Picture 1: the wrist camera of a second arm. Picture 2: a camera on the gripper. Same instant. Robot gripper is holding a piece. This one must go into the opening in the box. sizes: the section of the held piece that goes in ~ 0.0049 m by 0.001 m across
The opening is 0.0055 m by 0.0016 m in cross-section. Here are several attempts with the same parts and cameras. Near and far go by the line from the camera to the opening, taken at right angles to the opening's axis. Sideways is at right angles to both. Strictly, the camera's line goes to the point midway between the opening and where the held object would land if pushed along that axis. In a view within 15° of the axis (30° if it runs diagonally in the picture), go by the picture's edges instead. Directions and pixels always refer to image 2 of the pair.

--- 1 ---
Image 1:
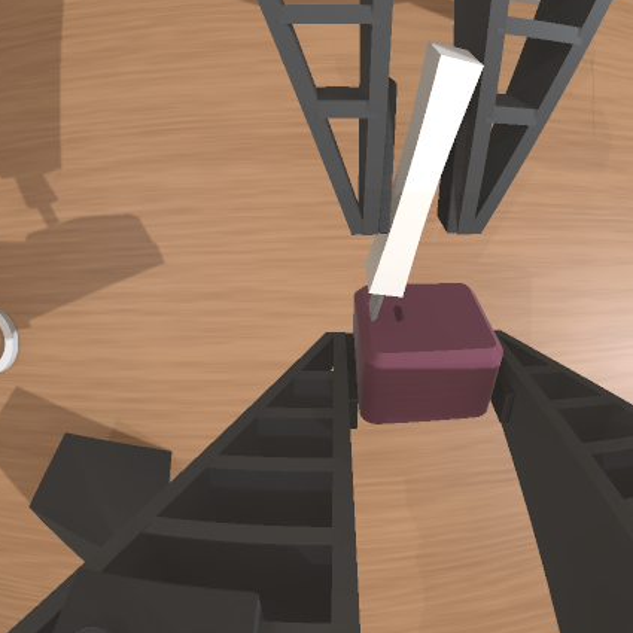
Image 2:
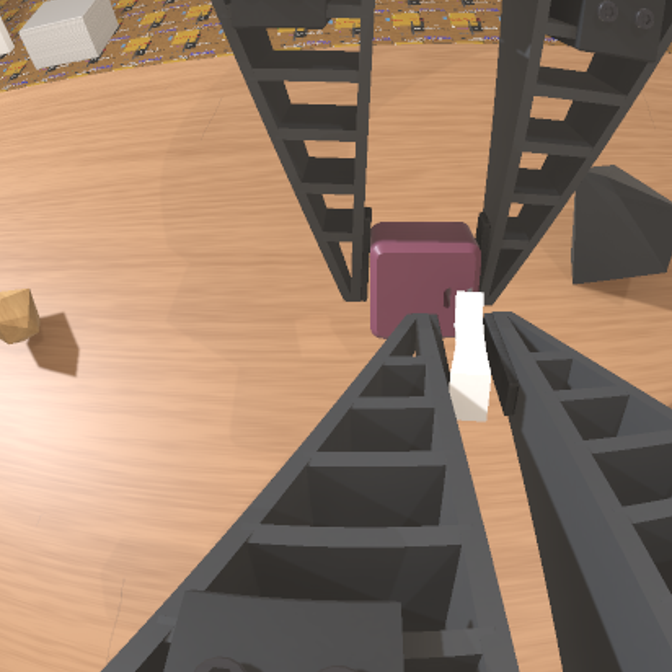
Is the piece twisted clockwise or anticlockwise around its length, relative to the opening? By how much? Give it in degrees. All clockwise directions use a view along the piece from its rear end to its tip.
0 degrees
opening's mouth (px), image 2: (447, 298)
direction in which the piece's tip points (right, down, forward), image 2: [0.17, -0.21, 0.96]

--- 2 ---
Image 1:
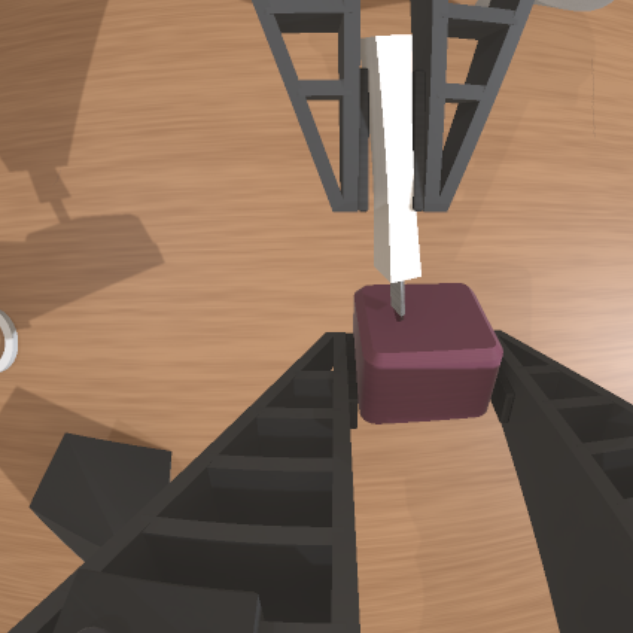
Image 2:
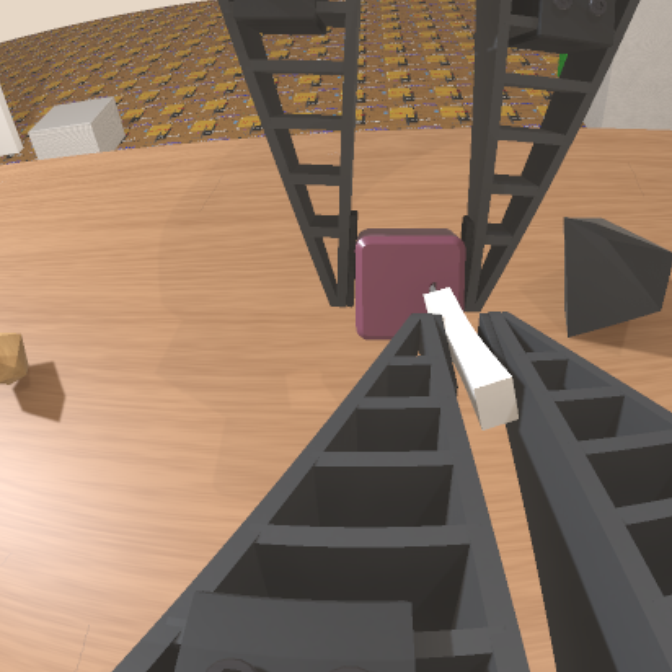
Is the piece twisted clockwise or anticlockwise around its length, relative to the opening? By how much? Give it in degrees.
15 degrees anticlockwise
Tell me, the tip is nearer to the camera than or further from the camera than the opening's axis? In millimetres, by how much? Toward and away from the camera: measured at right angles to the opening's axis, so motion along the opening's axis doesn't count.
0 mm
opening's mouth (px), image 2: (432, 293)
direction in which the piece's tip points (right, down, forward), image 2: [-0.09, -0.25, 0.96]

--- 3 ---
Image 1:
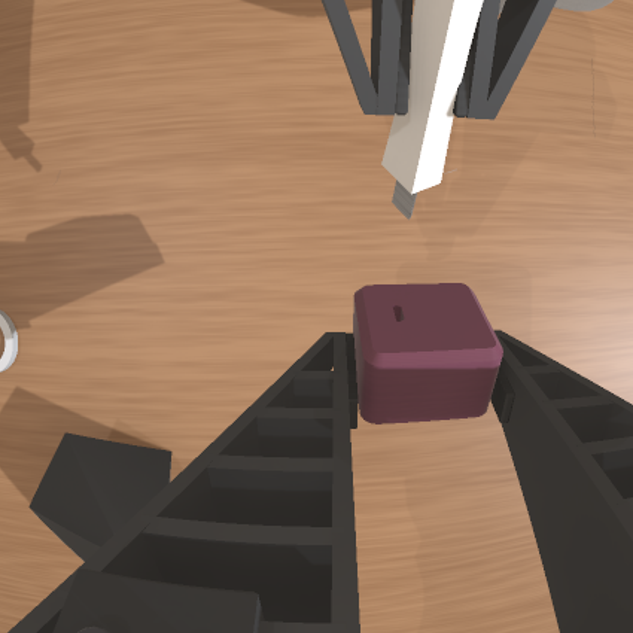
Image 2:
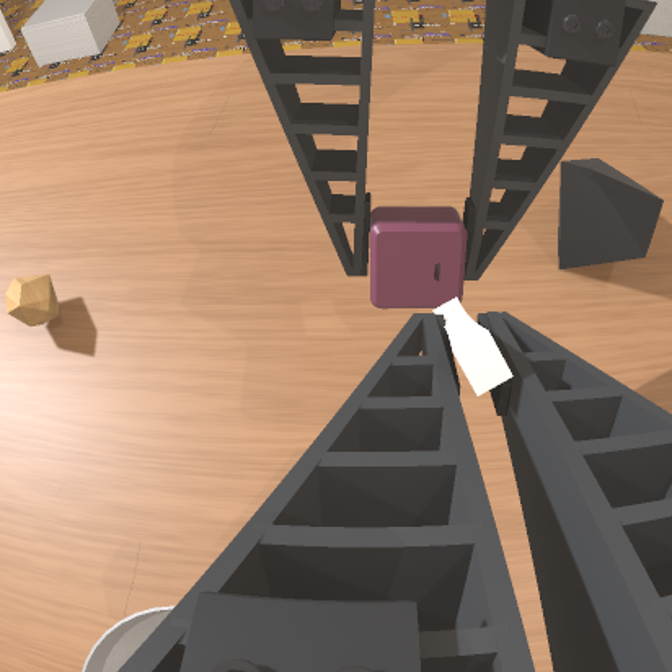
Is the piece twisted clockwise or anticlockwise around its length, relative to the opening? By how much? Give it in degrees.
30 degrees anticlockwise
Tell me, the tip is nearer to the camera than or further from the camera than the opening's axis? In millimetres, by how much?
1 mm further
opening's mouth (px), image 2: (437, 272)
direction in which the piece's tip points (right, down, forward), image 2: [0.04, -0.02, 1.00]
